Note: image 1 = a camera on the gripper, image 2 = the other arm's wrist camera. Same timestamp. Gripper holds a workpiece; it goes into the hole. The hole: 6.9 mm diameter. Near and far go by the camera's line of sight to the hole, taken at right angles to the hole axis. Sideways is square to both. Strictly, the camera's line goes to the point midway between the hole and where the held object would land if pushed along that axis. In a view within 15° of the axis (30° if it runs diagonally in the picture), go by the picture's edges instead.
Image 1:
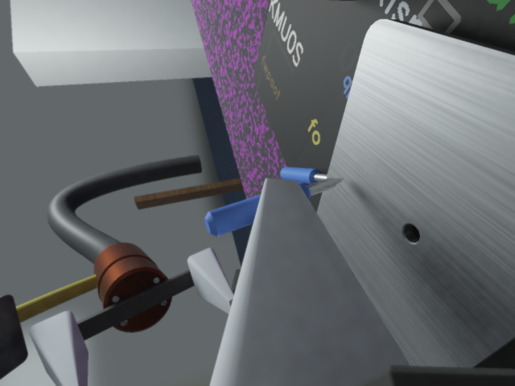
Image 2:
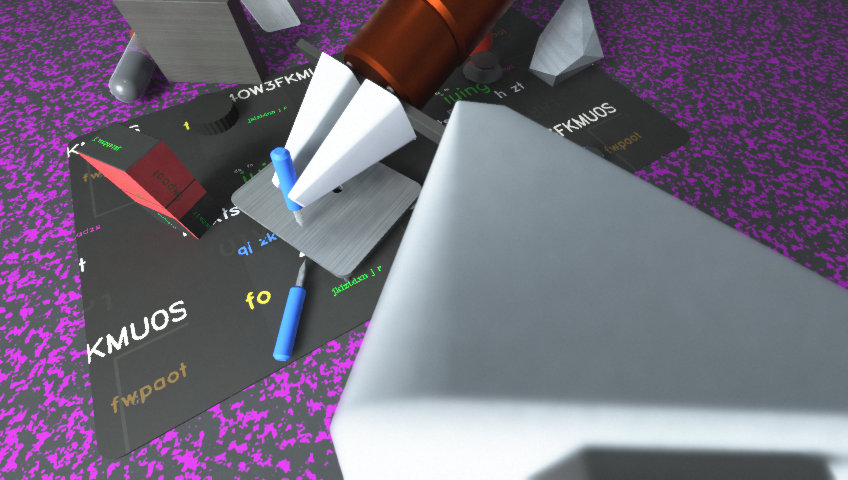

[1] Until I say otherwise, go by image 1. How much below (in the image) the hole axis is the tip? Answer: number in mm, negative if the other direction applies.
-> -27.7

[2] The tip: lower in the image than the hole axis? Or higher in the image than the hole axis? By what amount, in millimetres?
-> 27.7 mm higher

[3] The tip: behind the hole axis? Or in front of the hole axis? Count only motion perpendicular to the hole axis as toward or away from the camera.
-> Behind

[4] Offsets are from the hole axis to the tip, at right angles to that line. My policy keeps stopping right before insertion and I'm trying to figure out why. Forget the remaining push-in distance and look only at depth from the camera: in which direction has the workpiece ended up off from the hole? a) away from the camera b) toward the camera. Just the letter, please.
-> a

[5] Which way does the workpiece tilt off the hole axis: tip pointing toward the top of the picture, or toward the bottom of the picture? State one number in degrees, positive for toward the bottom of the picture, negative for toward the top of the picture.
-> -7

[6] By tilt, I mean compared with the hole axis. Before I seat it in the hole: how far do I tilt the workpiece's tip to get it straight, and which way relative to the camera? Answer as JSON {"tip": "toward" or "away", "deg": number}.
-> {"tip": "toward", "deg": 3}
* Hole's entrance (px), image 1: x=410, y=233
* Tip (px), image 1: x=343, y=178
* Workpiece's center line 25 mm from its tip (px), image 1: x=298, y=194
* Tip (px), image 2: x=302, y=226
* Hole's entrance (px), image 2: x=337, y=188
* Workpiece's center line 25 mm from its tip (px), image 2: x=294, y=202
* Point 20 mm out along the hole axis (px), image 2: x=331, y=170
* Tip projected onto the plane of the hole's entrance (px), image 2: x=302, y=227
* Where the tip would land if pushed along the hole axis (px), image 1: x=346, y=178
